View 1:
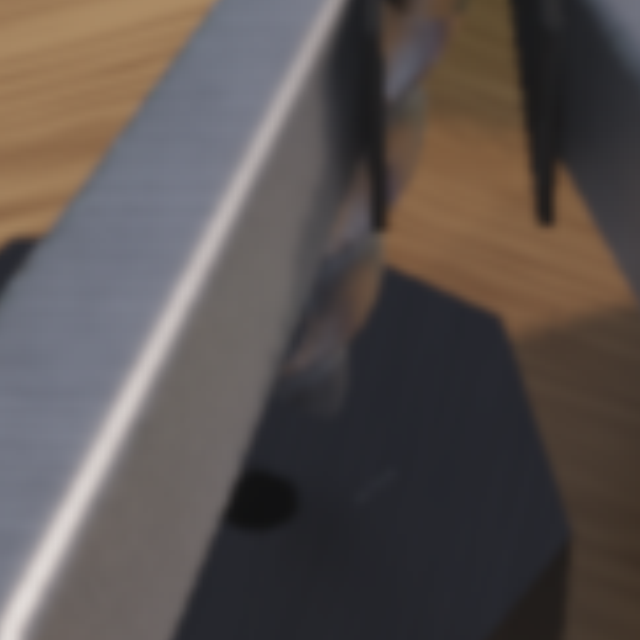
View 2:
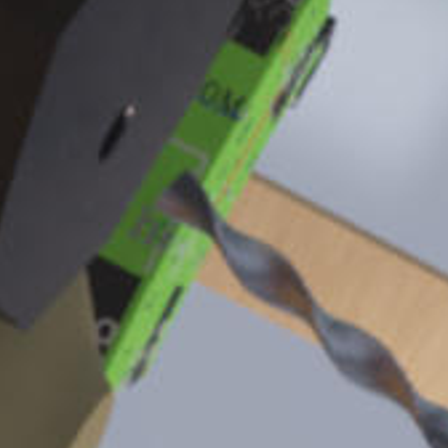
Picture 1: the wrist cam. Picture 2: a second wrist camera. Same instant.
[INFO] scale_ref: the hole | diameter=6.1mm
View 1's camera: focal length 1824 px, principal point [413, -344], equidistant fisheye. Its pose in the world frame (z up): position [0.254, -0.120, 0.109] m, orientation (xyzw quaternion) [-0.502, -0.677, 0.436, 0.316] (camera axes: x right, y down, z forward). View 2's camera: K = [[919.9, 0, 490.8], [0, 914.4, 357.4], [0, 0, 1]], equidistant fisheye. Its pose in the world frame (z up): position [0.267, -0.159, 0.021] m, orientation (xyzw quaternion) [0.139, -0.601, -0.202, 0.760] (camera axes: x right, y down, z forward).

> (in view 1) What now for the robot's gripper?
Swing the gripped drill bit's back end 11° left and 9° away from the camera, pivoting on its leading end. Shift the gripped drill bit 4 mm left and 4 mm toward the camera. Then guide it straight in.
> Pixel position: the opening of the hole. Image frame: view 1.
[256, 497]
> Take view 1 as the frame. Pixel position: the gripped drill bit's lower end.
[304, 396]
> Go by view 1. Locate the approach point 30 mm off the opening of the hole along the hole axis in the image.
[227, 208]
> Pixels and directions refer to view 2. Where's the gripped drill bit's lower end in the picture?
[170, 186]
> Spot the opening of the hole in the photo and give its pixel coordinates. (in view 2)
[115, 134]
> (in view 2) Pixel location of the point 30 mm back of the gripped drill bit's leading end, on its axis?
[377, 372]
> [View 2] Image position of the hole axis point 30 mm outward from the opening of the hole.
[371, 269]
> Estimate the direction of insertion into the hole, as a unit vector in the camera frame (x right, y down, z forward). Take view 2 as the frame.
[-0.86, -0.45, -0.24]
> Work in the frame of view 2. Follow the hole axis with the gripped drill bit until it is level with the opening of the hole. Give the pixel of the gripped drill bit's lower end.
[115, 157]
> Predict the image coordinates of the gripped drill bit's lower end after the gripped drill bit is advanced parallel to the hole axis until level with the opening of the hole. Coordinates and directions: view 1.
[308, 455]
